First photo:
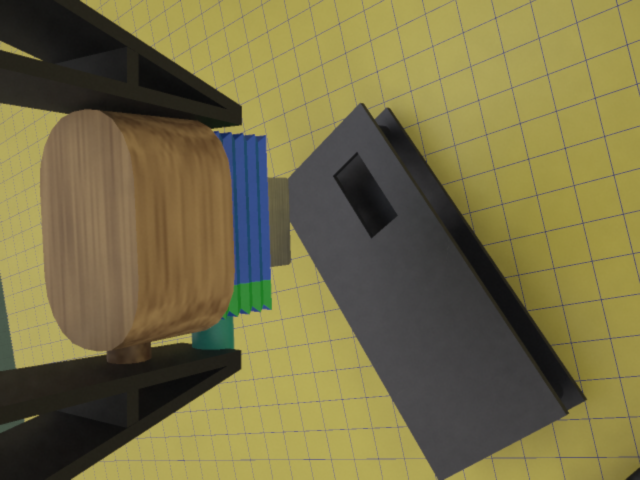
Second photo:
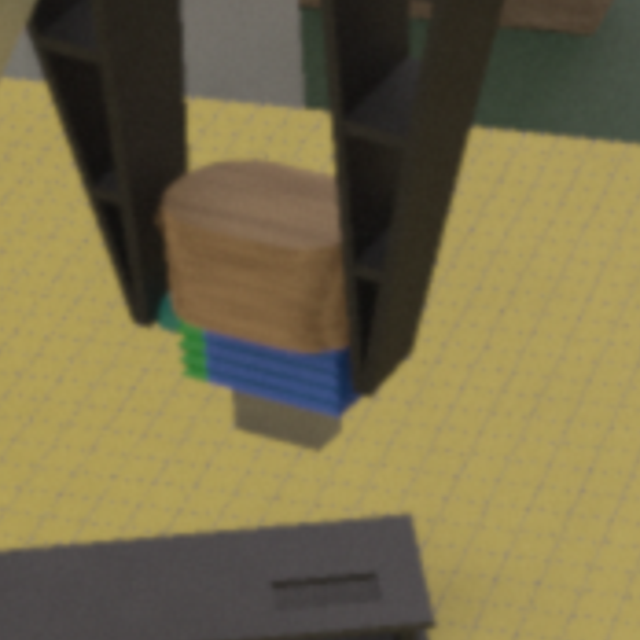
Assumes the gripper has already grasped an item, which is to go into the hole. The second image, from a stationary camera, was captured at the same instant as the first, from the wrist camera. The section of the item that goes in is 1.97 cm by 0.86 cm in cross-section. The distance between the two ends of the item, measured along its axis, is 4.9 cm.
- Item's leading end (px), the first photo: x=276, y=221
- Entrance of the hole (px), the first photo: x=364, y=195
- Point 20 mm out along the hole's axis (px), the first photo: x=318, y=195
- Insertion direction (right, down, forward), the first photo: [0.63, -0.06, 0.78]
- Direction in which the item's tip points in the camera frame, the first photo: [0.63, -0.06, 0.78]
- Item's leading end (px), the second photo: x=289, y=431
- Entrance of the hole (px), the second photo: x=325, y=591
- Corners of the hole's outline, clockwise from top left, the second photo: x=270, y=581, x=375, y=572, x=381, y=601, x=274, y=610
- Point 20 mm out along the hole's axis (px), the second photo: x=320, y=508
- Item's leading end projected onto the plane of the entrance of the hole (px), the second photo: x=299, y=585
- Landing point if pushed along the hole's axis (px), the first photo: x=366, y=216
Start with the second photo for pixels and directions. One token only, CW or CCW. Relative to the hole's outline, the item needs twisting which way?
CCW
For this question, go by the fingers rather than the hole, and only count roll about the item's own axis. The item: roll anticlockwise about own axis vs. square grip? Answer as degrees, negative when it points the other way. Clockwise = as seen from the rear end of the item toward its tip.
0
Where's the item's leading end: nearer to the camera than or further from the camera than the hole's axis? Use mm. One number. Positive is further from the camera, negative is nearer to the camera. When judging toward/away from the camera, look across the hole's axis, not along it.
2.7
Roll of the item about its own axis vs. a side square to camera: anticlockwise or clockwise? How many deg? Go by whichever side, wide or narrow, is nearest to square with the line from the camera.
Clockwise, 33 degrees
